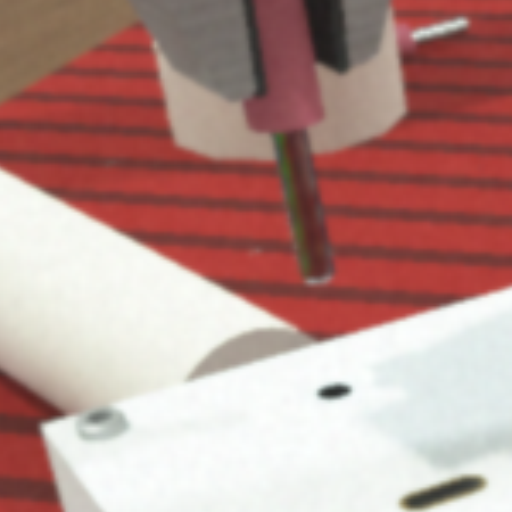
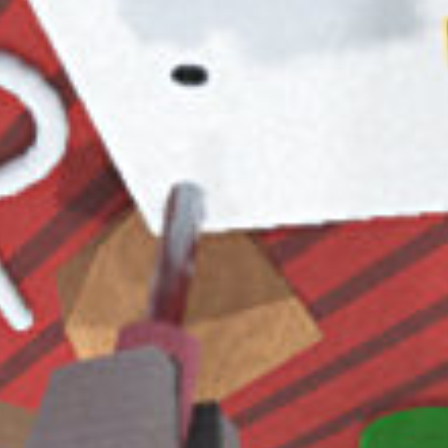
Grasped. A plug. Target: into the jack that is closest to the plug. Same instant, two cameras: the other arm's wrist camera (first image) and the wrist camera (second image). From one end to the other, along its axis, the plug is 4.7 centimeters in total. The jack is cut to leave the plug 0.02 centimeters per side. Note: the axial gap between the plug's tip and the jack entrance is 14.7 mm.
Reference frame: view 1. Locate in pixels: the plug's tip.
[319, 279]
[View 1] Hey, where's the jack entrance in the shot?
[334, 391]
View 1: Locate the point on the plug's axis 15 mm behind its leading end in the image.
[292, 149]
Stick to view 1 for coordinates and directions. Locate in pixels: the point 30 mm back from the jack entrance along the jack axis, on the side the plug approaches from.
[291, 147]
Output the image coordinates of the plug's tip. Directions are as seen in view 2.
[189, 187]
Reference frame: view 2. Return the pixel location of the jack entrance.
[190, 75]
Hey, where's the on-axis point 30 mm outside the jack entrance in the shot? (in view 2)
[168, 318]
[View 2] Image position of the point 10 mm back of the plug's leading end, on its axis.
[172, 271]
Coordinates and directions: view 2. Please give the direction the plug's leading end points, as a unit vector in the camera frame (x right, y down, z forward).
[0.17, -0.90, 0.40]
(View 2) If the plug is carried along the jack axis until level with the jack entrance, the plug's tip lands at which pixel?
[198, 73]
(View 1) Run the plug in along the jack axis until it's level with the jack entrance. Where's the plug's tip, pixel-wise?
[339, 394]
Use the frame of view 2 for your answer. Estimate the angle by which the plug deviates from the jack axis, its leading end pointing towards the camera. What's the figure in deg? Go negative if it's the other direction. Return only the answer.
2
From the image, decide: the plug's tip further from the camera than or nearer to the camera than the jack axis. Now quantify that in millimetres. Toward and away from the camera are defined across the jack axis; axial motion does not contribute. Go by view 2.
0.5 mm nearer
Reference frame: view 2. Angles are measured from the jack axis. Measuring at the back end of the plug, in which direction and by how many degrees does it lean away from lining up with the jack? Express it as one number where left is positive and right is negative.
+5°
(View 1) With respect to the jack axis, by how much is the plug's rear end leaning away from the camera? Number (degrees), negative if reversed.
5
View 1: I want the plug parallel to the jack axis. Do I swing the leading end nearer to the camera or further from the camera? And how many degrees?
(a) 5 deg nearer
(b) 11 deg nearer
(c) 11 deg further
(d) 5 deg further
d
